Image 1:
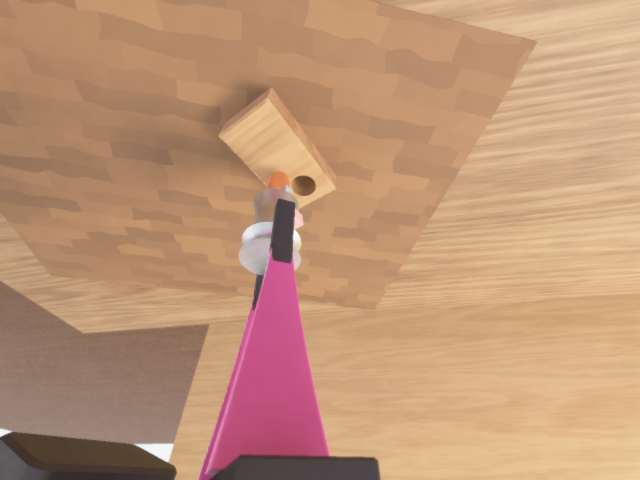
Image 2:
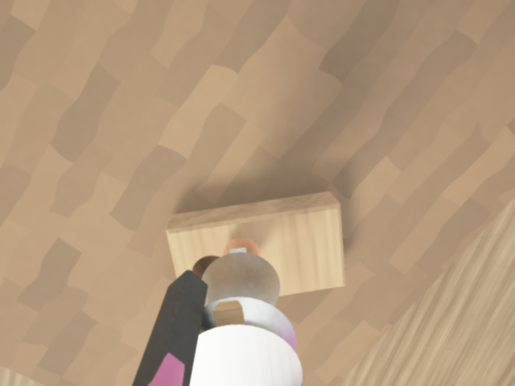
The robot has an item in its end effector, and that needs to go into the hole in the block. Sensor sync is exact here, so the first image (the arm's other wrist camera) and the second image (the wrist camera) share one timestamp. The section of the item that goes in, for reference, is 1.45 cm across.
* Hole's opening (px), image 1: (303, 186)
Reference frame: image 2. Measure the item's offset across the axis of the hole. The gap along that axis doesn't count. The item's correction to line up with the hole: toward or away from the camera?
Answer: Away
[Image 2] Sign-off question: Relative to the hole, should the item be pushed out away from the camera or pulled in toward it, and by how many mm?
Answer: Out away from the camera, 11.1 mm
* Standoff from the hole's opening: 1.1 mm
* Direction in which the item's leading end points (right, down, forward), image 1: [-0.02, -0.74, 0.67]
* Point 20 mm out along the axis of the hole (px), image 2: (209, 301)
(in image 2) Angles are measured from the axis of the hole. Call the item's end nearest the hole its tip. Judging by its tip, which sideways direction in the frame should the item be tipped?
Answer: Left
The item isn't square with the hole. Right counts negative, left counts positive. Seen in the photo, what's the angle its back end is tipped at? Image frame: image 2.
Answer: 3°
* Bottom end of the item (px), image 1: (279, 178)
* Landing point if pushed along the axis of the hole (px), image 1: (280, 177)
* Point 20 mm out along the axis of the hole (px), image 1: (302, 204)
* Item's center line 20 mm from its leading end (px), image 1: (277, 198)
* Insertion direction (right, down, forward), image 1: [0.01, -0.71, 0.70]
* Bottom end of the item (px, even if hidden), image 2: (241, 250)
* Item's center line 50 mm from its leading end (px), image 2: (239, 333)
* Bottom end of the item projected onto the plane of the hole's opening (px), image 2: (241, 248)
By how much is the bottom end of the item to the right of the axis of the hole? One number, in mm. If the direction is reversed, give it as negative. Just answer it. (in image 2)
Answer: 12.0
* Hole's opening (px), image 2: (211, 273)
